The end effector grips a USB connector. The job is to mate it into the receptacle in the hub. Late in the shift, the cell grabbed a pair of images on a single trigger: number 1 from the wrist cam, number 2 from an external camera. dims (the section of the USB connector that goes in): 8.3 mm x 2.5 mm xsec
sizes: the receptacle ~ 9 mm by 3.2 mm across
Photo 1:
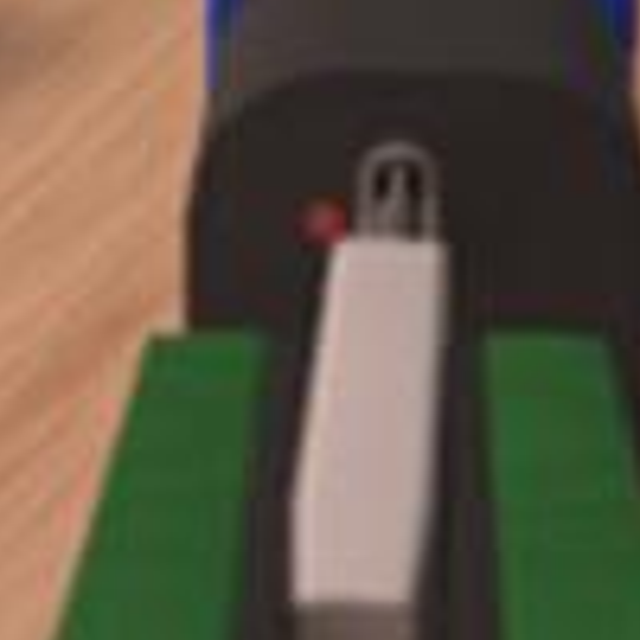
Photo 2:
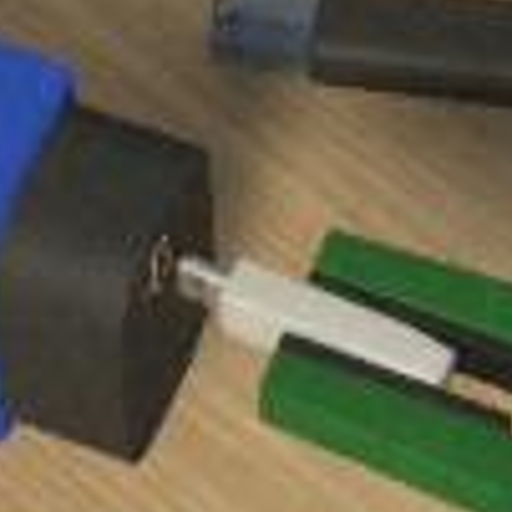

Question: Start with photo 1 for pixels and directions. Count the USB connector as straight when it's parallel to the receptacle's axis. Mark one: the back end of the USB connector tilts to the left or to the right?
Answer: left

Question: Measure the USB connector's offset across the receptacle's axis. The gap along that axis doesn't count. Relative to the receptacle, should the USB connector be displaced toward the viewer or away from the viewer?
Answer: Toward the viewer

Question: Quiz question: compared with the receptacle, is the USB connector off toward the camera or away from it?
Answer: Away from it

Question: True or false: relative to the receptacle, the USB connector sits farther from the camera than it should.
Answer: True
